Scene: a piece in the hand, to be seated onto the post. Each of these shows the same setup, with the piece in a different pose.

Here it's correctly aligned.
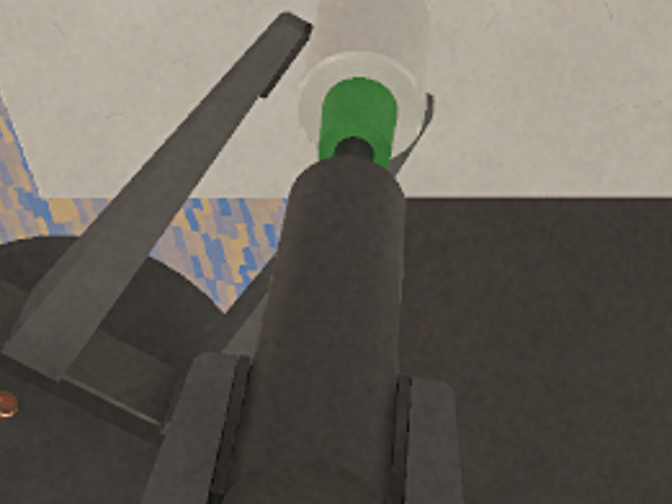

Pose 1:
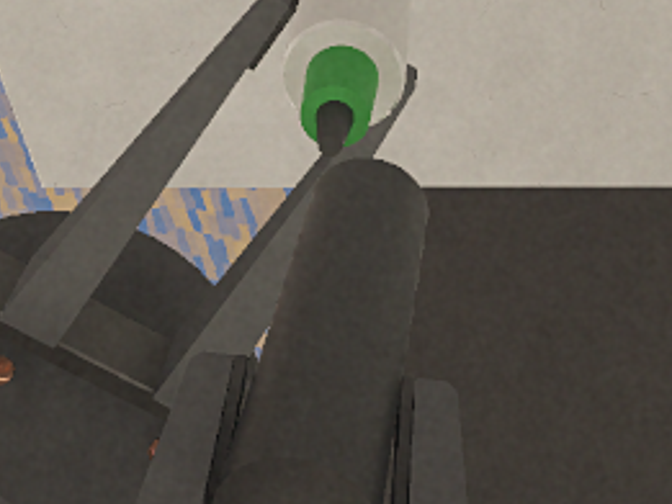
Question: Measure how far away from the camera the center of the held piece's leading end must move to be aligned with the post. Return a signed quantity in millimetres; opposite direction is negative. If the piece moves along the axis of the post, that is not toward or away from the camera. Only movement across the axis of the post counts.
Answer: -1

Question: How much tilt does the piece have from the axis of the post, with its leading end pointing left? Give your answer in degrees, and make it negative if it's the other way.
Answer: -4

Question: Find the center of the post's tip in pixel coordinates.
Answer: [329, 146]

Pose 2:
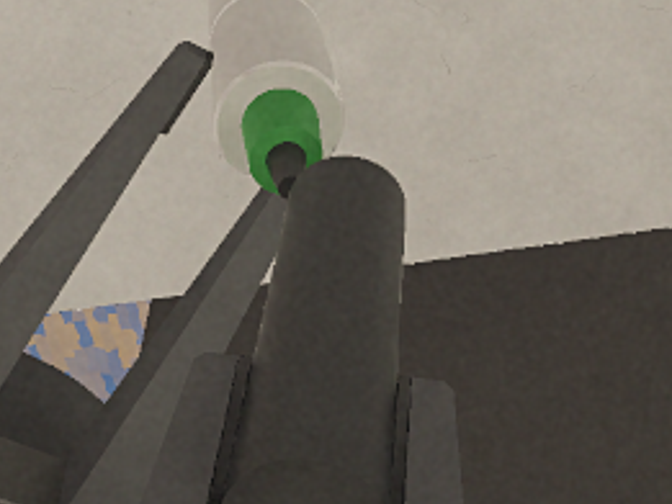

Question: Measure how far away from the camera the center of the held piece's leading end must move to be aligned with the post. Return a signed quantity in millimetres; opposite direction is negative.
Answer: -2

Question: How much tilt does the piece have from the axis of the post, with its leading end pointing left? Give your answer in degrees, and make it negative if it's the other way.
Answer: -13

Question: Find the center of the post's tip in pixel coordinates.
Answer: [290, 188]
